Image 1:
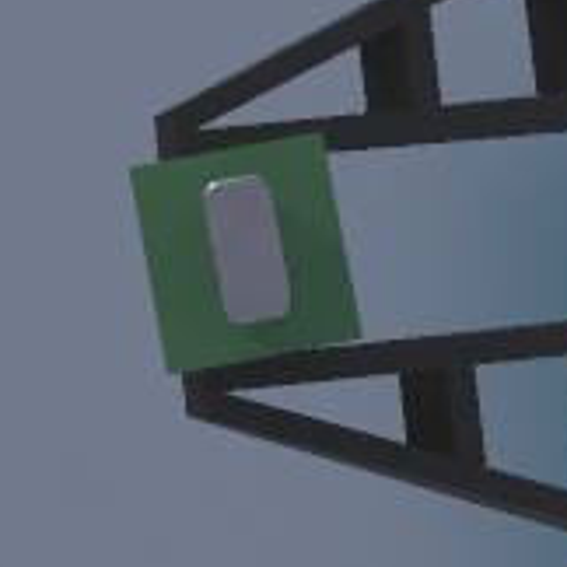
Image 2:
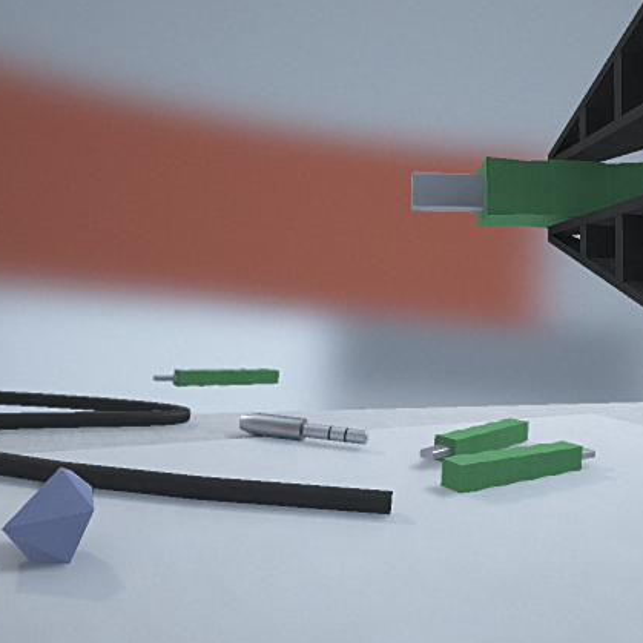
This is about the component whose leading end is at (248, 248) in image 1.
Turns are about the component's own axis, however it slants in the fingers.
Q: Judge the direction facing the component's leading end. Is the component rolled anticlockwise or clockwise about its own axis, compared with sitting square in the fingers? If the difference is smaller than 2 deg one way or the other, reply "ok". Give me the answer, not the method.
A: anticlockwise
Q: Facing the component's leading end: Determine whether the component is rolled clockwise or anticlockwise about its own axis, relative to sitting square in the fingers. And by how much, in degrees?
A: 5 deg anticlockwise
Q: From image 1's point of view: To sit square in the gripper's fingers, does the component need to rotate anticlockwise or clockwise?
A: clockwise
